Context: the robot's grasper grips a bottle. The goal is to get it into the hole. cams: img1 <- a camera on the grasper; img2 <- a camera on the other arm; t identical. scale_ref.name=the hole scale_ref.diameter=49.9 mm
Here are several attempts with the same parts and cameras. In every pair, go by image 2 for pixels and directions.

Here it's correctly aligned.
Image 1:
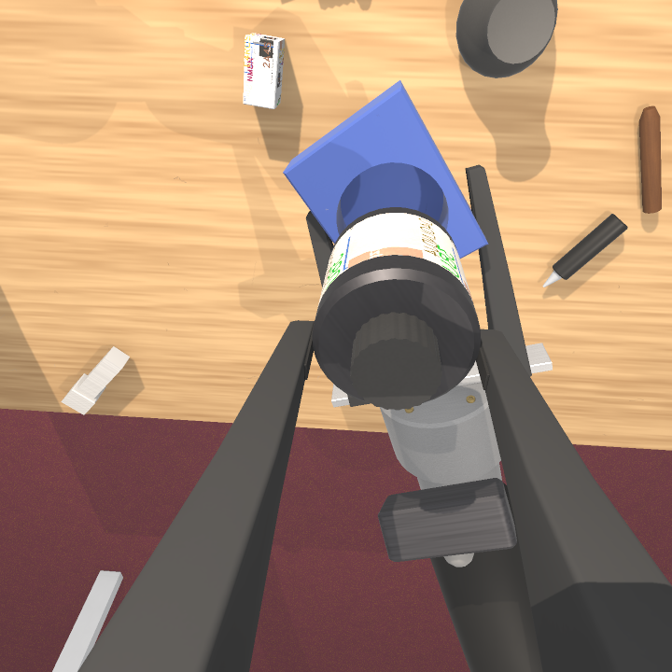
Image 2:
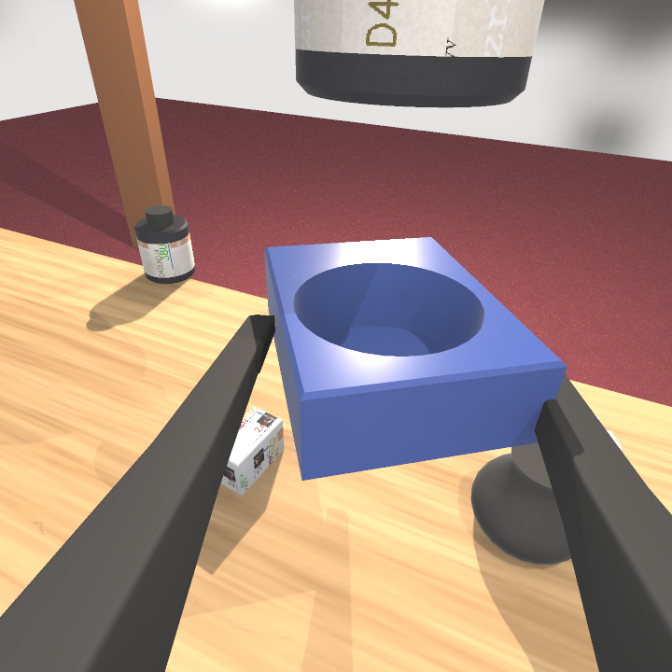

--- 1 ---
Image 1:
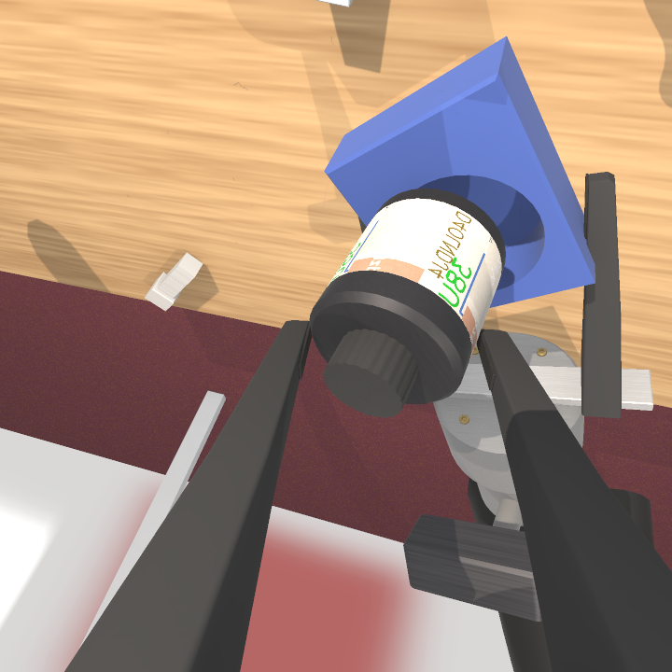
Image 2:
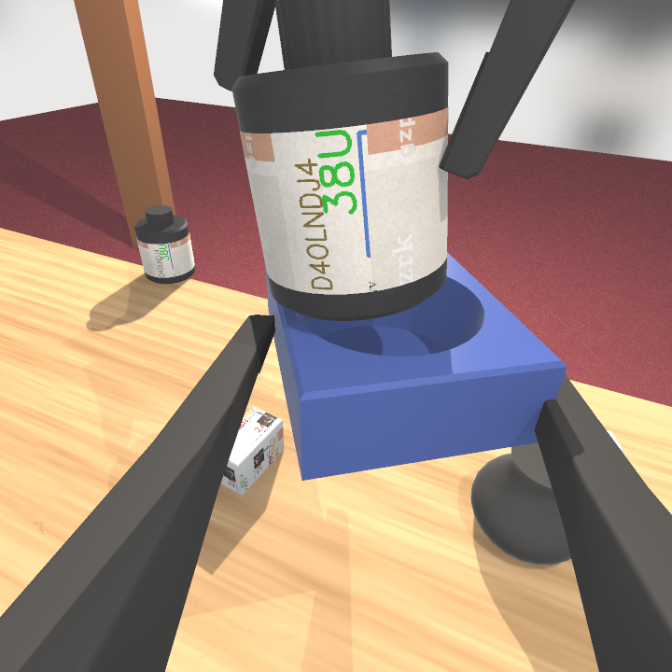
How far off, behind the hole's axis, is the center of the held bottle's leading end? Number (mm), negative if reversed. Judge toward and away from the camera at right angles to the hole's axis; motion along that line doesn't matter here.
2.0

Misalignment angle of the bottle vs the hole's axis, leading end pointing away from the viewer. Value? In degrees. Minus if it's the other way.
-3
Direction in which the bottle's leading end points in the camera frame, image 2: [0.11, 0.87, 0.49]

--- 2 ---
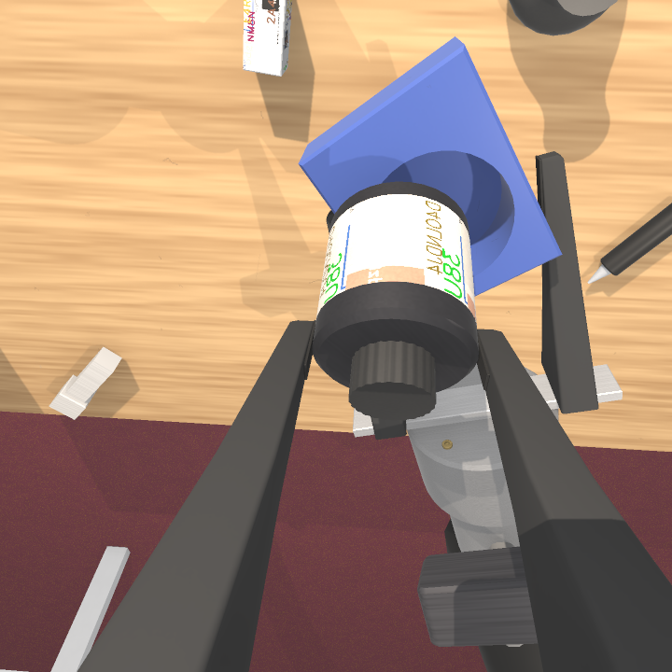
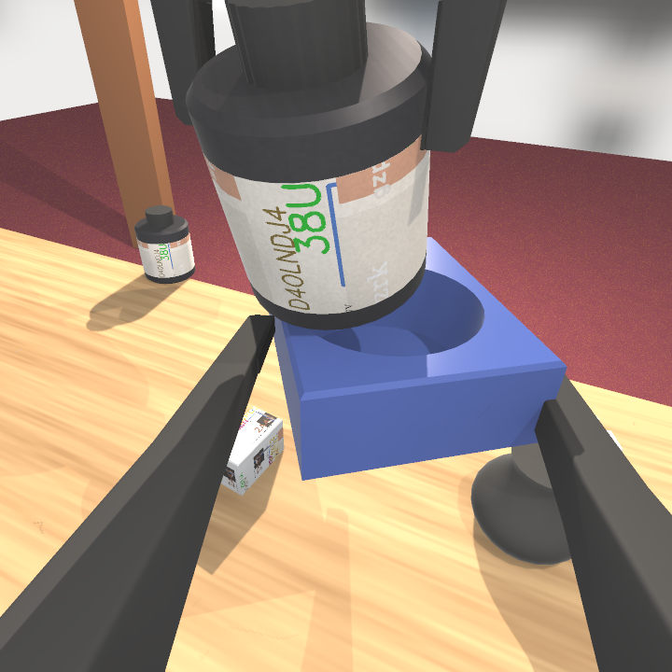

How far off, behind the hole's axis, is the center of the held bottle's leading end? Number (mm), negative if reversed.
3.8

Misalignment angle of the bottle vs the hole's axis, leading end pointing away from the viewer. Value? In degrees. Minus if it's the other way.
18
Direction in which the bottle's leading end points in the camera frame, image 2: [0.12, 0.64, 0.76]
